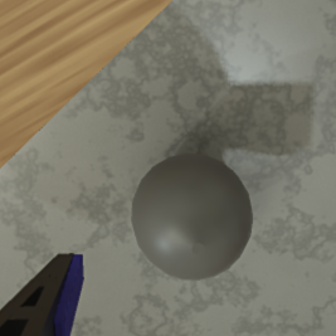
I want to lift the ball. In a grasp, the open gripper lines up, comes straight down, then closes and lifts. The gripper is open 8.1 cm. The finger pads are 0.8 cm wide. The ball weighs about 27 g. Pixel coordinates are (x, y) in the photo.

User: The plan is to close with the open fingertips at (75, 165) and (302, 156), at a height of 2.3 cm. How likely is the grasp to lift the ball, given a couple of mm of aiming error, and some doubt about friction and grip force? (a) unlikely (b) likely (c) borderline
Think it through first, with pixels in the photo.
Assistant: Way in: clear.
The fingers overlap it by 1.3 cm from their tips.
They only catch its edge, so the first finger pushes it aside.
Answer: a
